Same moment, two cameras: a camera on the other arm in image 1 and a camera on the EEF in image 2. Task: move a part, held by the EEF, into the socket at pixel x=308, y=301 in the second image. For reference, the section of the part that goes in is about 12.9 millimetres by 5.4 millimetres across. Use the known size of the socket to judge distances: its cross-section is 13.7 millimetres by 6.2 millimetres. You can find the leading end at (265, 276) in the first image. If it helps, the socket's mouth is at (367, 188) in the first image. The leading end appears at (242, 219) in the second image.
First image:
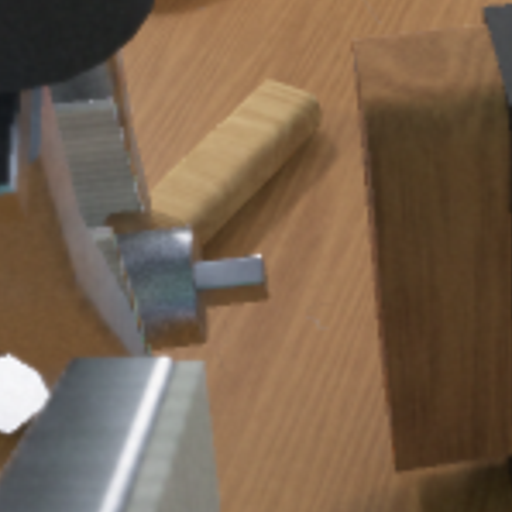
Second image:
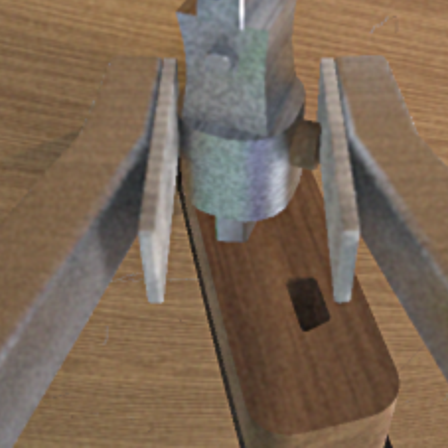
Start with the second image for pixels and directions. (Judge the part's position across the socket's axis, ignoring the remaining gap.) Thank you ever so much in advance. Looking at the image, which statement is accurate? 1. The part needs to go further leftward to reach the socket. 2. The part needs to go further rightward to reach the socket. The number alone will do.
2
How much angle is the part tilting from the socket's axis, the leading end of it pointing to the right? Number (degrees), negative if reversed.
-1
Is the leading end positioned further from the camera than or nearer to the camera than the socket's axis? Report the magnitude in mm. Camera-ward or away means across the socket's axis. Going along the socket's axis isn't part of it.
Further, 4.7 mm
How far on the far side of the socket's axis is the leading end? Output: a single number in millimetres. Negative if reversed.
4.7
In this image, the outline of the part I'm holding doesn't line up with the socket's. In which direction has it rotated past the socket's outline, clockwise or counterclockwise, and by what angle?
Clockwise, 33°.
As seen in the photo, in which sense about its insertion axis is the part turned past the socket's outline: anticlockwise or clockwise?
clockwise
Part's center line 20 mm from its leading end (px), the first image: (144, 291)
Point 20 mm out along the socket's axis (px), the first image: (250, 202)
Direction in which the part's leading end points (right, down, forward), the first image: [0.99, -0.11, 0.13]
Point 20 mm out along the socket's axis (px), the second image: (312, 235)
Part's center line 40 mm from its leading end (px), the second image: (240, 37)
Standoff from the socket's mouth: 18.8 mm
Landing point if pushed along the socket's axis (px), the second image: (244, 282)
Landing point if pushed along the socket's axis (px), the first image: (376, 262)
